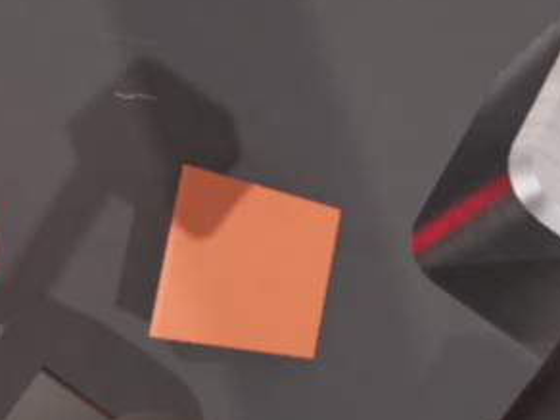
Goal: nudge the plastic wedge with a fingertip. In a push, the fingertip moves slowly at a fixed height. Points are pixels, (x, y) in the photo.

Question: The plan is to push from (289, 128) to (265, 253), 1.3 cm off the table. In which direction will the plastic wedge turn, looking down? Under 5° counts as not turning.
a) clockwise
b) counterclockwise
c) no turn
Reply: a
